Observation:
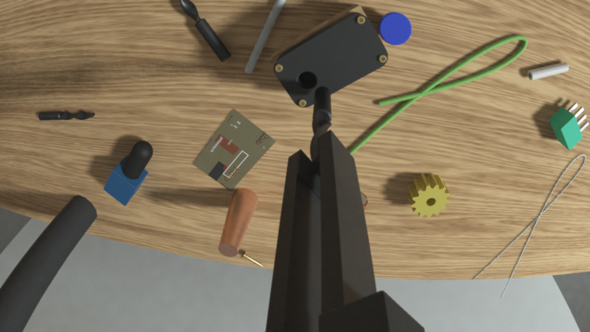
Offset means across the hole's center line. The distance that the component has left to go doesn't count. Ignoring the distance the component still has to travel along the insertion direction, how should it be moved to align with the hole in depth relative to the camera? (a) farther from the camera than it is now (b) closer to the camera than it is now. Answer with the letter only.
b

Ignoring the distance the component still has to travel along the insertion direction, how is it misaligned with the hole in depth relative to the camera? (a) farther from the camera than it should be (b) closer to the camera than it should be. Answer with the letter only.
a

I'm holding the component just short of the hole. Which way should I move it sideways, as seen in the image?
Left.

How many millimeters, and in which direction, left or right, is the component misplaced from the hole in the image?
12.0 mm, right

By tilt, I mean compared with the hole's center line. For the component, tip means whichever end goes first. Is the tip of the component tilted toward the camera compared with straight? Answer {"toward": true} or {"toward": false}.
{"toward": true}
